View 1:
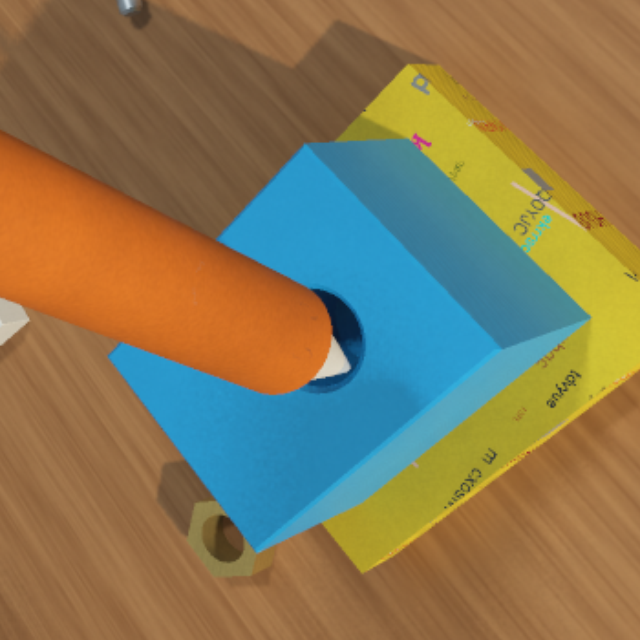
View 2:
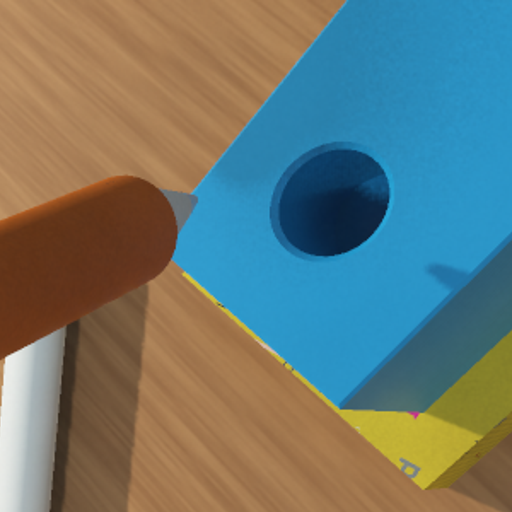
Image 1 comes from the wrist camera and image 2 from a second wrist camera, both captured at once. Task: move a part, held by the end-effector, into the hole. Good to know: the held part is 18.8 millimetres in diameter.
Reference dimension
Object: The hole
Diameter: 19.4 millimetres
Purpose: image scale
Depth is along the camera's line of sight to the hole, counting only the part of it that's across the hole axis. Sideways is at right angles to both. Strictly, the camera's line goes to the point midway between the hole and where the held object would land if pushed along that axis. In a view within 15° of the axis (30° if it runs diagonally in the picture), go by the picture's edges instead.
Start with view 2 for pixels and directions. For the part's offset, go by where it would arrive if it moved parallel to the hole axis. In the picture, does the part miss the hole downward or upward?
It misses downward in the picture.
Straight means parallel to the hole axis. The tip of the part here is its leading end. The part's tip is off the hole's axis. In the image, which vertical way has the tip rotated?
Up
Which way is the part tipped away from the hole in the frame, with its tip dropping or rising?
rising
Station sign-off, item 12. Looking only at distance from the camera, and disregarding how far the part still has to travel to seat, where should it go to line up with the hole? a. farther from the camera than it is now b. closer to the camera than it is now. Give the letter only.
b
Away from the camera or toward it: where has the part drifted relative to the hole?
Away from it
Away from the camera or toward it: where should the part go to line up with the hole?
Toward it
